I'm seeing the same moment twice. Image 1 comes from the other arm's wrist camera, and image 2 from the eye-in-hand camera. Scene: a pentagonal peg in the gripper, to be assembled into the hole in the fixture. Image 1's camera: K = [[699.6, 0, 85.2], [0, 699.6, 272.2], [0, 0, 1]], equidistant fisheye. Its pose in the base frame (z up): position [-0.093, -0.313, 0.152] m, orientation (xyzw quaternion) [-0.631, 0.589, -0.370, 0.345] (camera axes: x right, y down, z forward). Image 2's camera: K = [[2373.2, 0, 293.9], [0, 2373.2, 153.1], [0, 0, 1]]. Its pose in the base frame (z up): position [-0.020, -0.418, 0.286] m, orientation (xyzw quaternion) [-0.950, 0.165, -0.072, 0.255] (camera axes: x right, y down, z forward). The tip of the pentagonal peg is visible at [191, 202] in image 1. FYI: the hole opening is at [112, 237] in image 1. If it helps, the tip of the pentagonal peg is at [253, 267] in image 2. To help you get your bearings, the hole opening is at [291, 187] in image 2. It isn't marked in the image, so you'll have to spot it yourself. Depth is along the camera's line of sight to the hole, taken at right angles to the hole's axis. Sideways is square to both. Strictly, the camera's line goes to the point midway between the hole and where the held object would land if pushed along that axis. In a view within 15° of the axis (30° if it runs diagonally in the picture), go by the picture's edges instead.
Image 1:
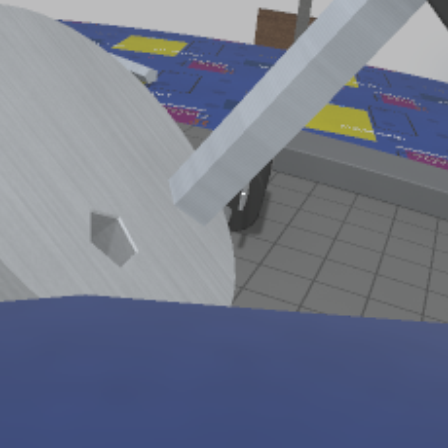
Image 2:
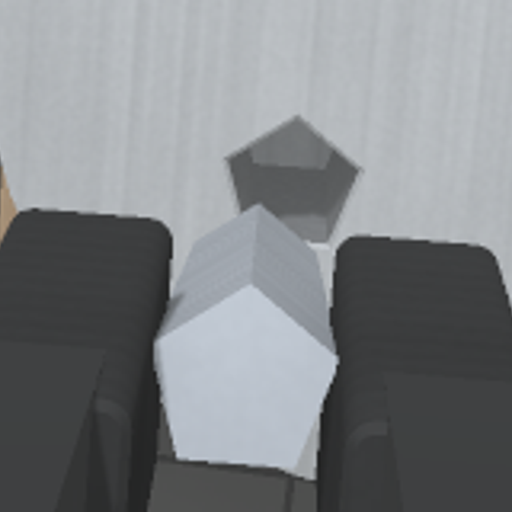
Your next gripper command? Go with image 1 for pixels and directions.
Tilt the pentagonal peg's rear end 9.9 deg down in the image, pivoting on its tip. Move the pentagonal peg 3.0 mm up in the image and 2.7 mm away from the camera. Then guide it straight in.
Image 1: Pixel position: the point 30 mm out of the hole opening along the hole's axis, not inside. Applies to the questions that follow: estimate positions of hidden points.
[230, 153]
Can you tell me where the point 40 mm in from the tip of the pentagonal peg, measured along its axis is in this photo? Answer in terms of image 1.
[348, 37]
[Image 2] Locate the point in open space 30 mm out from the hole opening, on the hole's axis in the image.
[289, 269]
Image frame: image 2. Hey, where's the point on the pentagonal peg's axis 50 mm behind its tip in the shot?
[247, 334]
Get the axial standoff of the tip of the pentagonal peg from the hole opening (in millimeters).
19.7 mm
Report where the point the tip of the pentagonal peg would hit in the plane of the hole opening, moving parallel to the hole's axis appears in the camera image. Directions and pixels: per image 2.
[258, 213]
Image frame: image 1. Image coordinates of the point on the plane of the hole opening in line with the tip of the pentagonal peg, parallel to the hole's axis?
[115, 254]
